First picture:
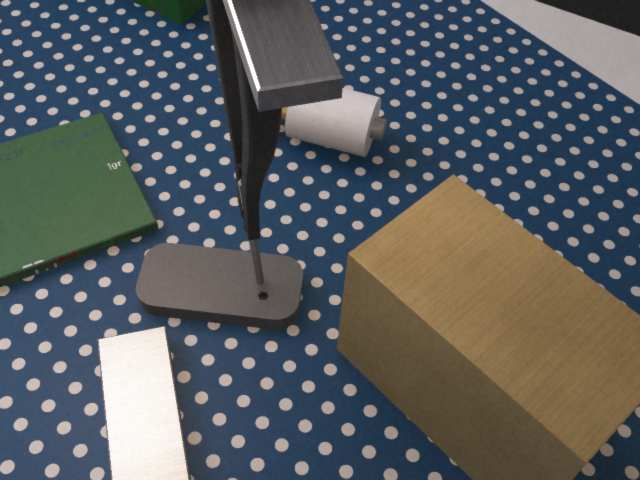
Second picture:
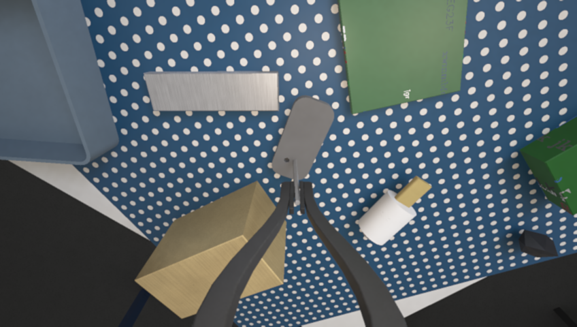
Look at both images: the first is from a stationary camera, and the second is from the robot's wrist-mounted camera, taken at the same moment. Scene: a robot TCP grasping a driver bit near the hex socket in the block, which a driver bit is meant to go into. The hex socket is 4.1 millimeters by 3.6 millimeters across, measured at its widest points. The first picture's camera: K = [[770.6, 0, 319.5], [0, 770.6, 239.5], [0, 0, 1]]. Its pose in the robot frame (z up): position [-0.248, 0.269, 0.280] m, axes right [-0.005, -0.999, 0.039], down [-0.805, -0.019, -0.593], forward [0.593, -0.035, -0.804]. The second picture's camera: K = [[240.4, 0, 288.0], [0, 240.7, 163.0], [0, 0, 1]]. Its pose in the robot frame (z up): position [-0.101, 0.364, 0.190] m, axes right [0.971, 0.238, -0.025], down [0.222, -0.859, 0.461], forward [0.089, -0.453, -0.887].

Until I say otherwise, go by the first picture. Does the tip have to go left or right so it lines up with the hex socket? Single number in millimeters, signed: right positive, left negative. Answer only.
1.2
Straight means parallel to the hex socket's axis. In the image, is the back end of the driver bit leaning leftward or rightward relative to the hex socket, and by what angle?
Leftward, 4°
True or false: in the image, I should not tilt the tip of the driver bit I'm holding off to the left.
False
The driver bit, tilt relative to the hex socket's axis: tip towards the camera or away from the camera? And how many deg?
1° towards
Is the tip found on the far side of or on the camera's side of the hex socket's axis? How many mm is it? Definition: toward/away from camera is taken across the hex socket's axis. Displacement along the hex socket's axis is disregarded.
6.1 mm to the far side
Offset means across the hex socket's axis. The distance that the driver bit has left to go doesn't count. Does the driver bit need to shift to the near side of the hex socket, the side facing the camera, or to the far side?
near
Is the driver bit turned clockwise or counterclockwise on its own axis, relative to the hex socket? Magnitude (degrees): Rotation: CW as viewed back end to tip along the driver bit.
Unclear from this view: probably between 22° clockwise and 10° counterclockwise. I'd look again from closer, or from another side.
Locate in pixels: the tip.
[260, 281]
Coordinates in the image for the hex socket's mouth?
[263, 295]
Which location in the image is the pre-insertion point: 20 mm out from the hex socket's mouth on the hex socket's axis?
[262, 266]
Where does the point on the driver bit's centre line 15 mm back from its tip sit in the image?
[256, 260]
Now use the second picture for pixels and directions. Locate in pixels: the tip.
[294, 160]
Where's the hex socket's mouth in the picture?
[286, 160]
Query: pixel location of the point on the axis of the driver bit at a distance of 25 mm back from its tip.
[295, 174]
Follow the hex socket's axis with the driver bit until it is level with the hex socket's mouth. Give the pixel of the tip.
[294, 160]
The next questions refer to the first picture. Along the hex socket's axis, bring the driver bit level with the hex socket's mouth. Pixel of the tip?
[260, 282]
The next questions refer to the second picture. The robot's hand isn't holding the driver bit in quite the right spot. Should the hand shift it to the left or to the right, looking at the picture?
It should shift it to the left.
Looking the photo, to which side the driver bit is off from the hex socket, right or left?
Right
